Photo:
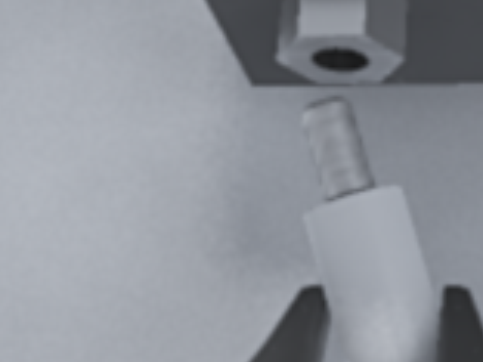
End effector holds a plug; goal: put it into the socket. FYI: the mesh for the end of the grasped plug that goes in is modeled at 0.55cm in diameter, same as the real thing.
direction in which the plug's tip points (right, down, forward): [-0.29, -0.94, 0.19]
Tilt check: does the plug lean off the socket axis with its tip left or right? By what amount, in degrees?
20° left
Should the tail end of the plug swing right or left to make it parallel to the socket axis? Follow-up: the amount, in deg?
20° left
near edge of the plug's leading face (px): (324, 98)
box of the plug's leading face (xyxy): [305, 96, 341, 109]
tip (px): (323, 102)
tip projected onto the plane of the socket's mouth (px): (324, 81)
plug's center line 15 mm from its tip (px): (363, 239)
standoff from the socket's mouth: 2.4 mm
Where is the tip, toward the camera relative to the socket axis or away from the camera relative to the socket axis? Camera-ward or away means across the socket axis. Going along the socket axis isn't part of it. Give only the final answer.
away
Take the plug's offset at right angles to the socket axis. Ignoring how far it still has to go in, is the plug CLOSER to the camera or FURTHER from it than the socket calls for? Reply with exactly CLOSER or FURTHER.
FURTHER
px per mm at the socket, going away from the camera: 4.2
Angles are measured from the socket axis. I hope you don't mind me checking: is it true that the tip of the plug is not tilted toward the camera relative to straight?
No
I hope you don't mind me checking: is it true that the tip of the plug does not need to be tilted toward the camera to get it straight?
Yes
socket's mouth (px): (340, 59)
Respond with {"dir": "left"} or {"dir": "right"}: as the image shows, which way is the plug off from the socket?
{"dir": "left"}
